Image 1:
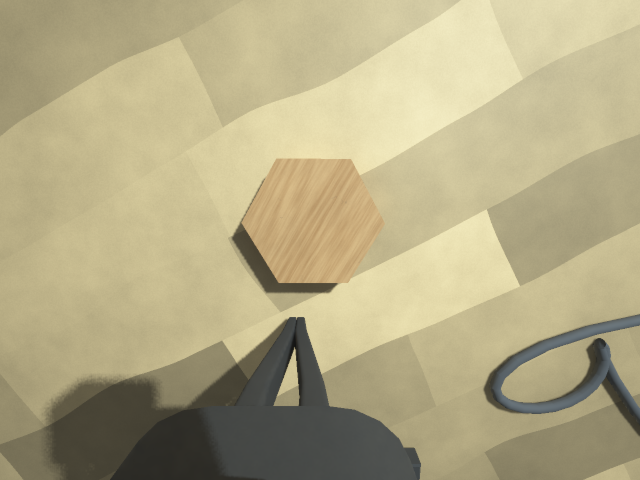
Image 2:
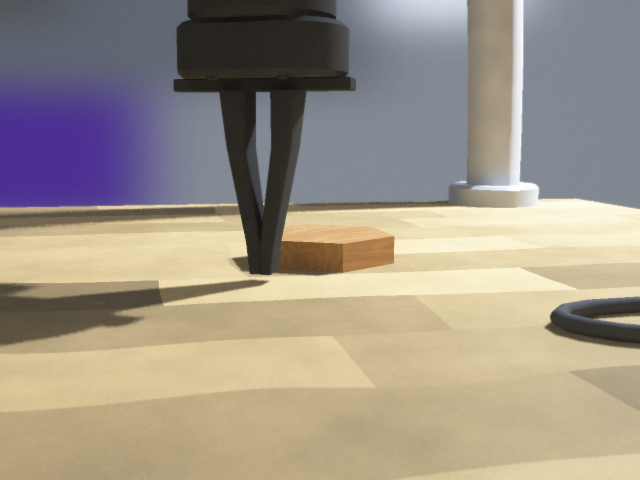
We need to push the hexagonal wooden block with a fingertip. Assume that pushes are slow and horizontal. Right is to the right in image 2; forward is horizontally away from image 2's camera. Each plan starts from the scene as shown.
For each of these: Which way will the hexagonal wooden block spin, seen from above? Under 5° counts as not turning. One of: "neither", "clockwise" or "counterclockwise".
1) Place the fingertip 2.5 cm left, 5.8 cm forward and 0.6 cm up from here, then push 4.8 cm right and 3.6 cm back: counterclockwise
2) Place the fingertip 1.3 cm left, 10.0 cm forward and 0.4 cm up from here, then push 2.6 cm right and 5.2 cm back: counterclockwise
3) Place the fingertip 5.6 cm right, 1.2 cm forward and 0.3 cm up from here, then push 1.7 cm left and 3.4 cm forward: neither
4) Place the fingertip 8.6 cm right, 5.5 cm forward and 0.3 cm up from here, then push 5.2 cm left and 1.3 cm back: clockwise
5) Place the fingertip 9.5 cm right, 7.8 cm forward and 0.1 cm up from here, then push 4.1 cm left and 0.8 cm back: neither
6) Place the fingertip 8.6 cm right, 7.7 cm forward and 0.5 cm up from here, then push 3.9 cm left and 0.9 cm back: neither
